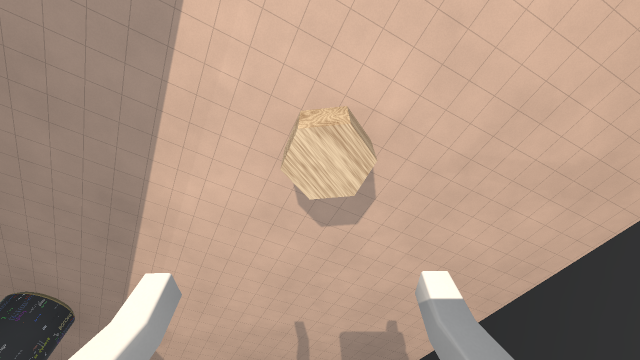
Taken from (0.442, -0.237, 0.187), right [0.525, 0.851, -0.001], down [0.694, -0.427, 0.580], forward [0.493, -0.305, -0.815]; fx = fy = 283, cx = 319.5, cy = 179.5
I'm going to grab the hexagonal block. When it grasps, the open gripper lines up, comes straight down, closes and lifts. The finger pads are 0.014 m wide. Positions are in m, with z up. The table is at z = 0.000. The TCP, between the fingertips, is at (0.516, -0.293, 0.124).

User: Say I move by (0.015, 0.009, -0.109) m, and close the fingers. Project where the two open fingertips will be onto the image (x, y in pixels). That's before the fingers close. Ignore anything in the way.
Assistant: (265, 155) and (394, 153)

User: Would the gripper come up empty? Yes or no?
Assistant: No

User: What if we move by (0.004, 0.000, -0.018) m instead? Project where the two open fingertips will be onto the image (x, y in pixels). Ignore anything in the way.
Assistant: (201, 254) and (409, 252)

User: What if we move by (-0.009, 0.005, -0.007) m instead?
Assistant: (175, 251) and (416, 249)
